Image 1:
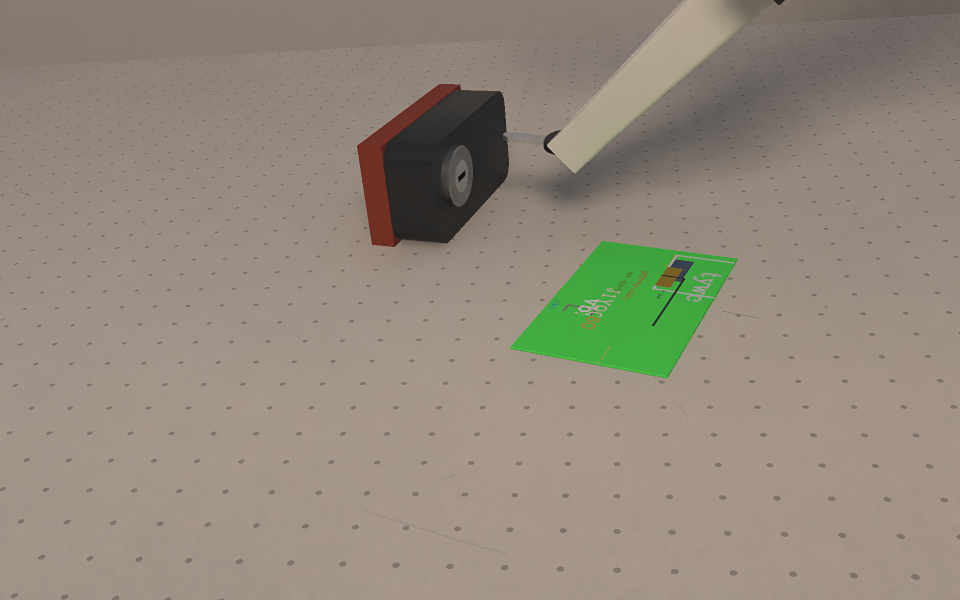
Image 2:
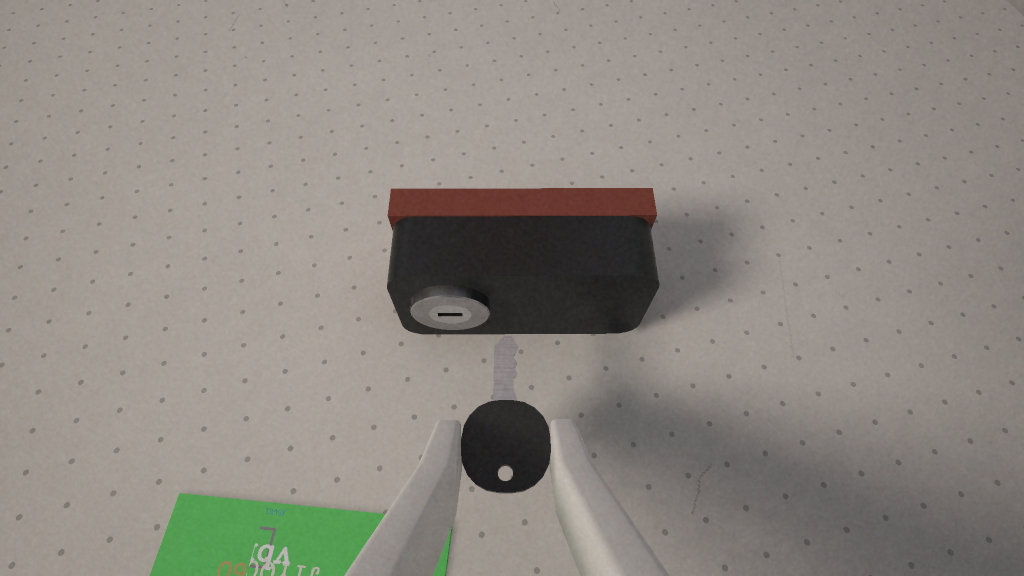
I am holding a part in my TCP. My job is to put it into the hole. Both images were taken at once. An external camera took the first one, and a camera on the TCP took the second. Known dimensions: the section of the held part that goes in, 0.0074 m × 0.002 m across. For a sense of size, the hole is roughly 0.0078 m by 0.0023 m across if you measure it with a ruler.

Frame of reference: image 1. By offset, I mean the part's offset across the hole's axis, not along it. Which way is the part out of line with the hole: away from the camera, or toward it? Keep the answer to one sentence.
It is out of line away from the camera.
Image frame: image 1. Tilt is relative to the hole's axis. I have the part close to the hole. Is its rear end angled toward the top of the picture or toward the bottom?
Bottom
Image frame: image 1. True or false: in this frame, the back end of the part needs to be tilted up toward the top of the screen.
True
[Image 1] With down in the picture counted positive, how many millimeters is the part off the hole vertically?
-17.3 mm
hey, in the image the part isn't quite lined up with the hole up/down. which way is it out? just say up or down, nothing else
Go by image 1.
up
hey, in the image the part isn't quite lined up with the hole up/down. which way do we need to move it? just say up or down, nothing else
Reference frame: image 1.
down
